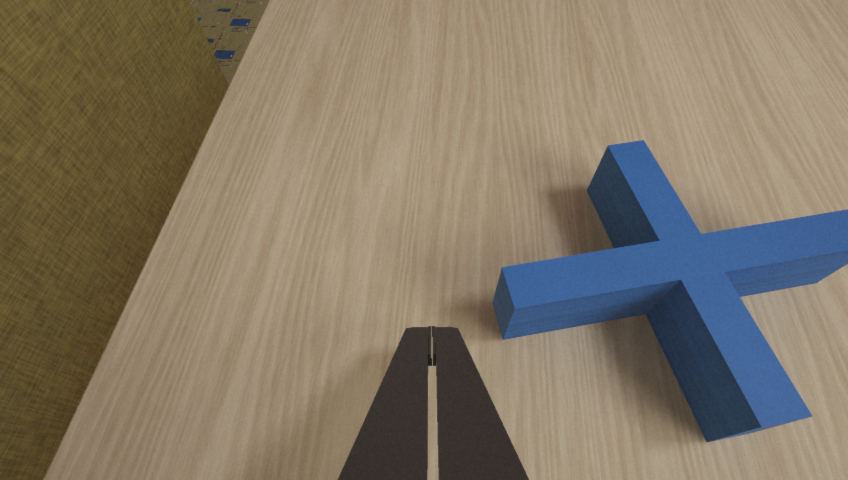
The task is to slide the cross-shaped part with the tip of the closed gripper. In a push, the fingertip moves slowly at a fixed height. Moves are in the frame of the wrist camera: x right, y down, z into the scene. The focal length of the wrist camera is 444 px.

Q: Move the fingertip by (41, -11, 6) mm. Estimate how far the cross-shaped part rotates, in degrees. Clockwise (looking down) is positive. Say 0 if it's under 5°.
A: 0
